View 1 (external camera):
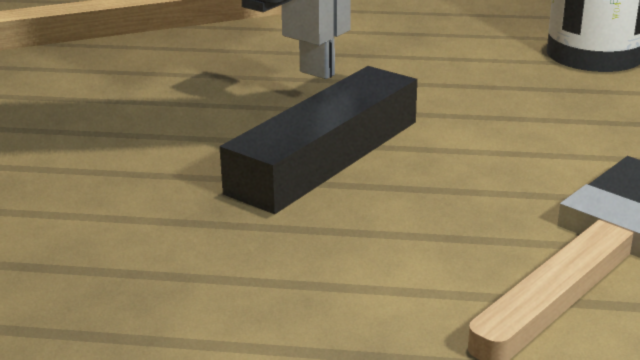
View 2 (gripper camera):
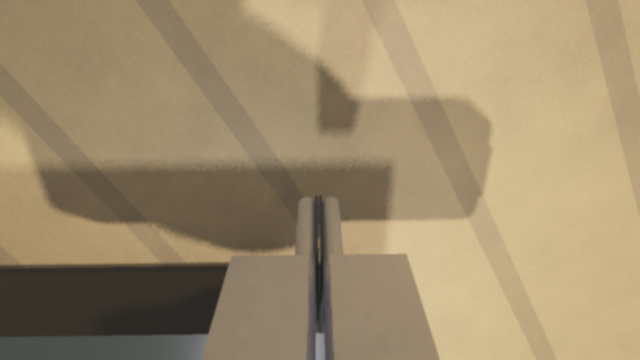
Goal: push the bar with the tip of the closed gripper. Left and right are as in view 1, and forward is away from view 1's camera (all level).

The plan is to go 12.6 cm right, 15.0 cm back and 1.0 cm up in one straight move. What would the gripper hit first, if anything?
The bar
